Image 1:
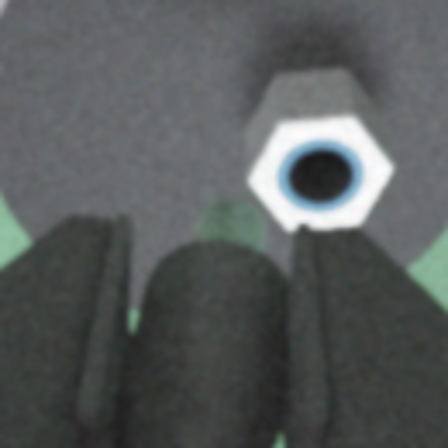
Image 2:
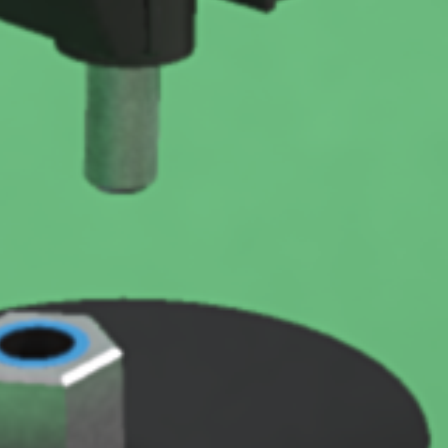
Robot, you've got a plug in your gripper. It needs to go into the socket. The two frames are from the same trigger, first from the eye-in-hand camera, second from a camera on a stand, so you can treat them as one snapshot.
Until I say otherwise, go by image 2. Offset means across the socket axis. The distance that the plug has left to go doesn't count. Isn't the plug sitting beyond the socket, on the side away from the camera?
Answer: Yes
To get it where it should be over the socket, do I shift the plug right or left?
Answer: left
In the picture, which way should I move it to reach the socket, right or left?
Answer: left
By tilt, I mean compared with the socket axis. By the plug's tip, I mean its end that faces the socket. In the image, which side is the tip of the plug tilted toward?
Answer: Left
